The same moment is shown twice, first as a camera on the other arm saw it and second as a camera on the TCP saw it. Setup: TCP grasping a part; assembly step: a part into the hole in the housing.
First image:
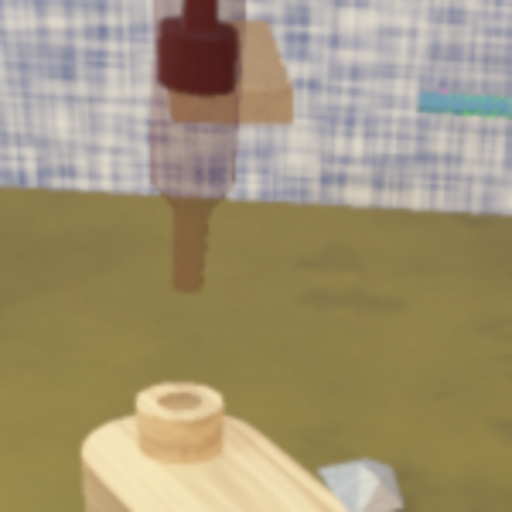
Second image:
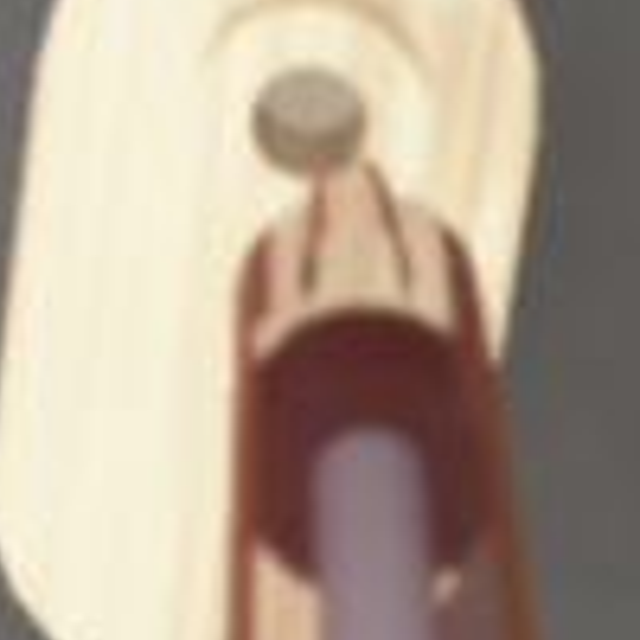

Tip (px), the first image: [187, 286]
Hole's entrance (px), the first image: [179, 401]
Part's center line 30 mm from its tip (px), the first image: [198, 32]
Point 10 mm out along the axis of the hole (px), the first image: [177, 327]
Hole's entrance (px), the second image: [309, 123]
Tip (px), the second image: [349, 194]
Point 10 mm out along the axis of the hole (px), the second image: [307, 175]
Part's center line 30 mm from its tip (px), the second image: [368, 478]
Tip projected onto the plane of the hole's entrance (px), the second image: [348, 116]
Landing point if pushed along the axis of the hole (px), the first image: [189, 397]
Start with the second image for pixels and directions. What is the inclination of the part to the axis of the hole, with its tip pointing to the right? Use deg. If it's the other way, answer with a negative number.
-1
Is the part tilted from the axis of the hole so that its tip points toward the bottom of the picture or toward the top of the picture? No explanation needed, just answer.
Up
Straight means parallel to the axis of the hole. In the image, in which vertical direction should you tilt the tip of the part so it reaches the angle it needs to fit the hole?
Down
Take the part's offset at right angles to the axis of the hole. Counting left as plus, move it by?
2 mm
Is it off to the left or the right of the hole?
right
